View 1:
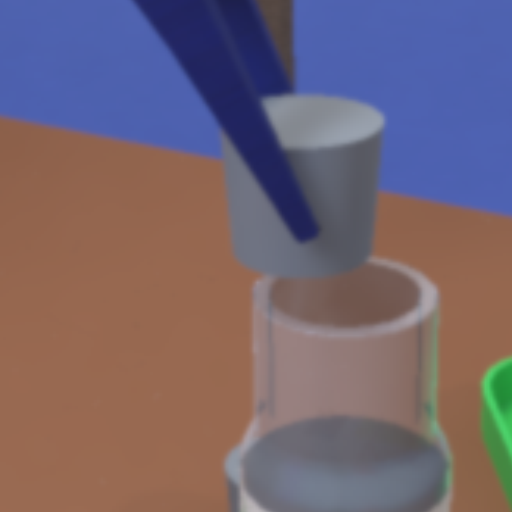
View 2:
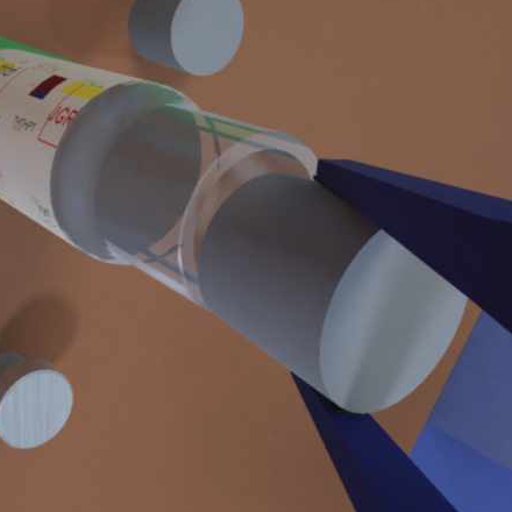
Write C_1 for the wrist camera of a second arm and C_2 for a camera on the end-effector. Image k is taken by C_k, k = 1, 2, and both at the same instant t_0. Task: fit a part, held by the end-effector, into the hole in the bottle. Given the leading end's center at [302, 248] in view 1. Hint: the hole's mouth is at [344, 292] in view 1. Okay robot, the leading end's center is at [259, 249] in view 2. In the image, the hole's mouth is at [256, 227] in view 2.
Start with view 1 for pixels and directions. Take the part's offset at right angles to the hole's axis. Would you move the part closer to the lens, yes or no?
Yes

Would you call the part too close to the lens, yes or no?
No

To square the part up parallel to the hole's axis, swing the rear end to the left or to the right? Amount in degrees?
0°
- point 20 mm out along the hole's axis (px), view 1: [345, 206]
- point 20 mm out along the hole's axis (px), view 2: [338, 262]
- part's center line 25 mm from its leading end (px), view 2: [376, 303]
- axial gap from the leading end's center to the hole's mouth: 10 mm
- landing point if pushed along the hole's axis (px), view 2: [222, 232]
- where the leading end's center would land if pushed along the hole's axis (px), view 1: [302, 290]
